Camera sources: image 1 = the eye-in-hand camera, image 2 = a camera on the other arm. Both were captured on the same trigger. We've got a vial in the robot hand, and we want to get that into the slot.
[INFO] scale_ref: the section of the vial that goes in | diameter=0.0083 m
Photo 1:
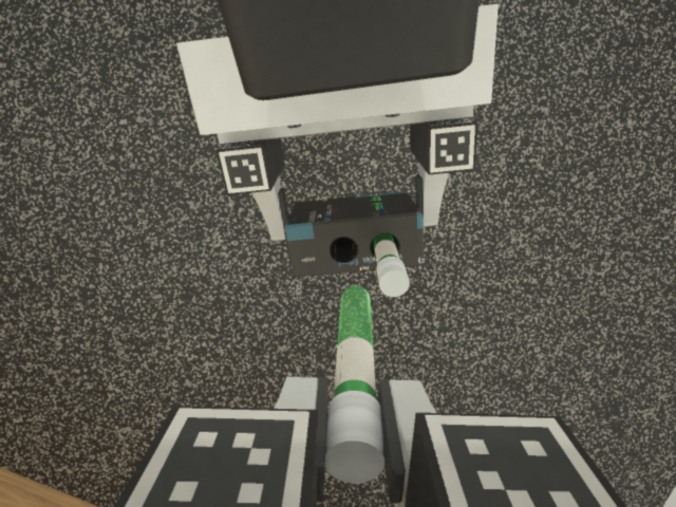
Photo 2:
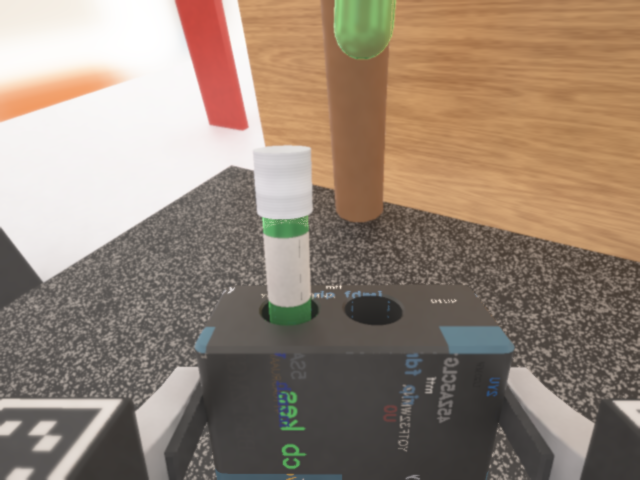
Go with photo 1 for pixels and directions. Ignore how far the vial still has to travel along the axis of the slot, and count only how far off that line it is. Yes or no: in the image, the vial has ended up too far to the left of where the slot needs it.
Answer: No
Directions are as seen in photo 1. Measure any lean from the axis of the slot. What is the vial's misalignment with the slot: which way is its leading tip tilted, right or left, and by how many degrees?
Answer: Right, 2 degrees
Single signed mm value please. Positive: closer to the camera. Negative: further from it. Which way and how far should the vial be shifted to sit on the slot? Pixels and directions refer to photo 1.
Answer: -5
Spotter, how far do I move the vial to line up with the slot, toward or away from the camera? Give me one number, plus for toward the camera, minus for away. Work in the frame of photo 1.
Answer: -5 mm
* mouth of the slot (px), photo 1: (343, 250)
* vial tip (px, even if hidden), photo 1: (355, 293)
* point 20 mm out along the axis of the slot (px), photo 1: (343, 272)
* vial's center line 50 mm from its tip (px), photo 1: (354, 431)
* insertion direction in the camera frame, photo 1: [0.01, -0.40, 0.91]
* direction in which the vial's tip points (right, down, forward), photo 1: [0.05, -0.40, 0.91]
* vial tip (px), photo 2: (361, 59)
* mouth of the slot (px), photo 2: (373, 307)
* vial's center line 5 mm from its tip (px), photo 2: (364, 19)
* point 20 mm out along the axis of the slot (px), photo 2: (377, 212)
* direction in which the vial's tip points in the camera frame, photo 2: [-0.02, 0.93, 0.37]
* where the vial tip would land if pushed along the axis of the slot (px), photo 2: (355, 322)
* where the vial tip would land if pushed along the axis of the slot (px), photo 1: (351, 238)
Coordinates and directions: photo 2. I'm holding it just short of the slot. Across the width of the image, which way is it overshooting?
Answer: To the left.
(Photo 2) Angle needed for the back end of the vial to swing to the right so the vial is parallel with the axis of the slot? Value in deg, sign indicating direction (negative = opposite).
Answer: -2
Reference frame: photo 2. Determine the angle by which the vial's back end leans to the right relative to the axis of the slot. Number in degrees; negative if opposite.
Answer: +2
